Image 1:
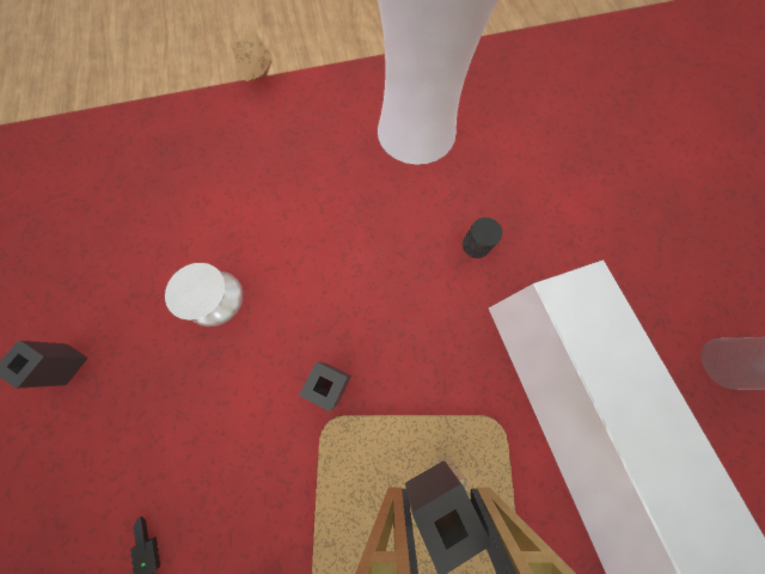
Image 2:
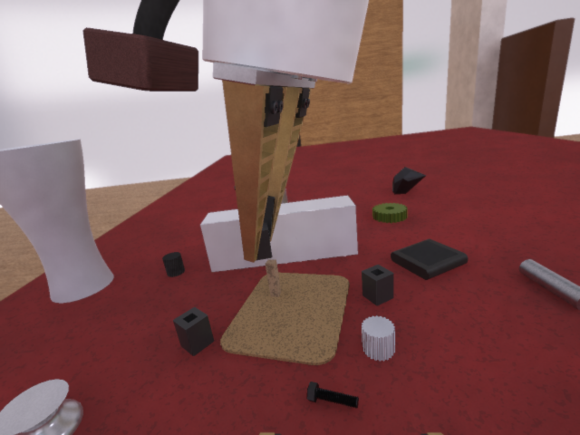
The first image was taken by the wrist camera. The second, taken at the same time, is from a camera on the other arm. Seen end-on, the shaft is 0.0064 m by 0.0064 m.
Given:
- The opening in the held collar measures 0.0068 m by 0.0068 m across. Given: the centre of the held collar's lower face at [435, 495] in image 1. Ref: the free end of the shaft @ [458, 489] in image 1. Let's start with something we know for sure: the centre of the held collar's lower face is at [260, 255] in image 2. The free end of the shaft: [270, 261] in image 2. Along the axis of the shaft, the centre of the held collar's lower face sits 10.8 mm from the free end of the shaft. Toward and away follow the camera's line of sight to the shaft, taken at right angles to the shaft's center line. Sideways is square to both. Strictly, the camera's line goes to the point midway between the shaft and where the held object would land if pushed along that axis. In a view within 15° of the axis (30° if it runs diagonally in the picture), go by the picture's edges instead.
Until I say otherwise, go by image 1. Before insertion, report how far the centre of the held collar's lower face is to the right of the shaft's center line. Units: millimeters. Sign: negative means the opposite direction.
-7.9

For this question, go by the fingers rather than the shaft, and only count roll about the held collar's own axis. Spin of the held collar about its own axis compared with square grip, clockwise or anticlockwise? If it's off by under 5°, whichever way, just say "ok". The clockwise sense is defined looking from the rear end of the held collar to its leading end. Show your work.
Across its leading end, its midline runs from [414, 507] to [456, 483]
Square in the fingers, that would run from [412, 495] to [459, 494]
So it's rolled about 26° anticlockwise
So: anticlockwise

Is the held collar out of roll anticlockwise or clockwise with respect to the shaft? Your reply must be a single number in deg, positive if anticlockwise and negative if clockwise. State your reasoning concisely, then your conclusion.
Across its leading end, its midline runs from [414, 507] to [456, 483]
Matched to the shaft, that would run from [412, 495] to [459, 494]
So it's rolled about 26° anticlockwise
So: 26

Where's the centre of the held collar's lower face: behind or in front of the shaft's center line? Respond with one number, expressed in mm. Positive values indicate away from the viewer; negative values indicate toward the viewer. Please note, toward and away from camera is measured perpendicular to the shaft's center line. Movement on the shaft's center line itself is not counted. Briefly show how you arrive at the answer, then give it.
Image 1: leading end at [435, 495], shaft at [458, 489]
Image 2: leading end at [260, 255], shaft at [270, 261]
Let g be the gap along the axis, d the offset away from image 1's camera, and s the offset to the right in image 1
s ≈ -7.9 mm
In image 1 it looks -2.6 mm out along the axis: 0.4 g + 0.92 d + 0.07 s = -2.6
In image 2 it looks 5.7 mm out along the axis: 0.88 g + 0.03 d + 0.46 s = 5.7
Solving: g = 10.8 mm, d = -6.9 mm
So: -6.9

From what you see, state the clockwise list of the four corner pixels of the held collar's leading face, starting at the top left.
[404, 482], [444, 459], [467, 507], [426, 532]

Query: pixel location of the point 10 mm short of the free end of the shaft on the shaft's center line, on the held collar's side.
[466, 502]

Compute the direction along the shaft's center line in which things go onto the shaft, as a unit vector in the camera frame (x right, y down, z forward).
[0.00, 0.27, 0.96]

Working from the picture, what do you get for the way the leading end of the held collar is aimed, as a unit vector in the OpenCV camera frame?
[-0.02, 0.27, 0.96]

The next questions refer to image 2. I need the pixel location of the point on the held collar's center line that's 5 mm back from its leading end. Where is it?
[259, 248]

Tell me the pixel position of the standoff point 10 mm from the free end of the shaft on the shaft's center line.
[268, 249]

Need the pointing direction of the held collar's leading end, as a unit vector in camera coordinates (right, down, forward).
[0.11, 0.94, 0.32]

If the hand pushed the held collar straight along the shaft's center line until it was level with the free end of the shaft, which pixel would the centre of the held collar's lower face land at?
[262, 268]

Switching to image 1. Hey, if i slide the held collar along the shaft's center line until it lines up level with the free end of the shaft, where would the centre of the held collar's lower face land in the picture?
[430, 482]

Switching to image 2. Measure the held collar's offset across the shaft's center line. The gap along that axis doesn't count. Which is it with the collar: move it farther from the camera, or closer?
Move it farther from the camera, 8.2 mm.

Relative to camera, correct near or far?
Far
